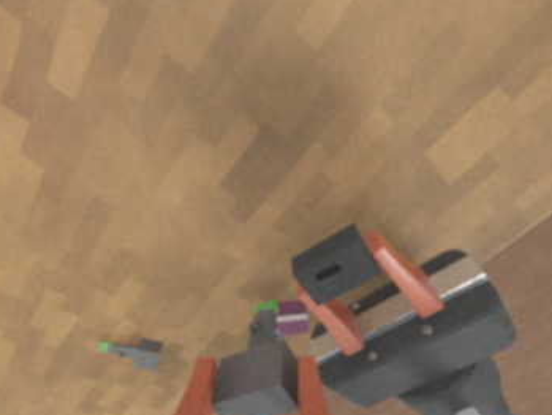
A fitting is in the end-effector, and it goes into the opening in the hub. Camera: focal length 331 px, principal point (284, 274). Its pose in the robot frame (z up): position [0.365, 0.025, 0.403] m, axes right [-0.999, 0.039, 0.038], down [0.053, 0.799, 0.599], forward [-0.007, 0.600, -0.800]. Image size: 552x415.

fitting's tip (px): (266, 306)
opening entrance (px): (327, 273)
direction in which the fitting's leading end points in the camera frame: [0.03, -0.55, 0.83]
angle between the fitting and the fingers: 2°
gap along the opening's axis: 2 mm
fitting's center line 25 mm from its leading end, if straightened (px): (264, 344)
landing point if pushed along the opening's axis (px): (266, 303)
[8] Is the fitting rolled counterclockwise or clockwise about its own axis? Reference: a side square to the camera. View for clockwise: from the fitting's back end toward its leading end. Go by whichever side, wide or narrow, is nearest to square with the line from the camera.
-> counterclockwise
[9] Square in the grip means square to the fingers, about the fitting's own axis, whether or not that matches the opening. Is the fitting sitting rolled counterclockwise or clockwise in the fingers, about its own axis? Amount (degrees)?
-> 25° counterclockwise
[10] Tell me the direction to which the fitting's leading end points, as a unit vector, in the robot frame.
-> [-0.07, 0.06, -1.00]
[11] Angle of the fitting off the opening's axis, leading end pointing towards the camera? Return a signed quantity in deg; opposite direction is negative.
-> -1
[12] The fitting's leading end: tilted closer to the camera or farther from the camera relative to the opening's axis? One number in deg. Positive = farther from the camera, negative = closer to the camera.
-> 1
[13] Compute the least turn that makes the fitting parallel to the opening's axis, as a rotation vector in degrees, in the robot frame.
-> [-1, -2, 0]
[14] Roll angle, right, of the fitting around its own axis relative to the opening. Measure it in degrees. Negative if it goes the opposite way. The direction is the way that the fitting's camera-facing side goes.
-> 8
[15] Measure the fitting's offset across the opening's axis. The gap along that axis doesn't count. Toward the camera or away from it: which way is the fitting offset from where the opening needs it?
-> Away
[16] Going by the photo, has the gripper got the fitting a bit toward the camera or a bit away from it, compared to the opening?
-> A bit away from the camera, 16 mm.
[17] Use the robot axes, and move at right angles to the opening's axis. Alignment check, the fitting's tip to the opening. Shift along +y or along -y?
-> -y
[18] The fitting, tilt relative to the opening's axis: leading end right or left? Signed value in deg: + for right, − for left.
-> 2
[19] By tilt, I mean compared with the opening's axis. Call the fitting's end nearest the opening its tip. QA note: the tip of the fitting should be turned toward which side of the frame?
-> Left
